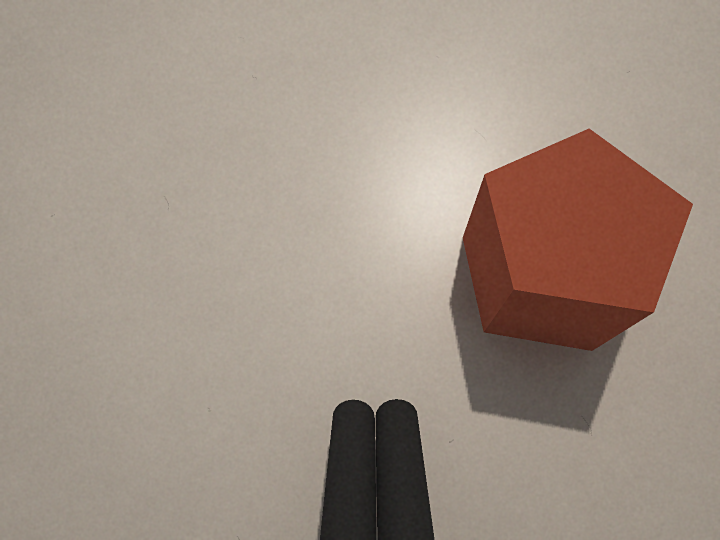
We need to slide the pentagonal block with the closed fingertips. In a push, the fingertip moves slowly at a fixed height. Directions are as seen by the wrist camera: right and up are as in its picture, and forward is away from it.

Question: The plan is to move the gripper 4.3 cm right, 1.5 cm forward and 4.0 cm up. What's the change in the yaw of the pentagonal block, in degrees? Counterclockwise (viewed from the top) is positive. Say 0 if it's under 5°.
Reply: 0

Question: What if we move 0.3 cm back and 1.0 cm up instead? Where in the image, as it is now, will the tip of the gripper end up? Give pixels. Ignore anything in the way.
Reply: (375, 388)
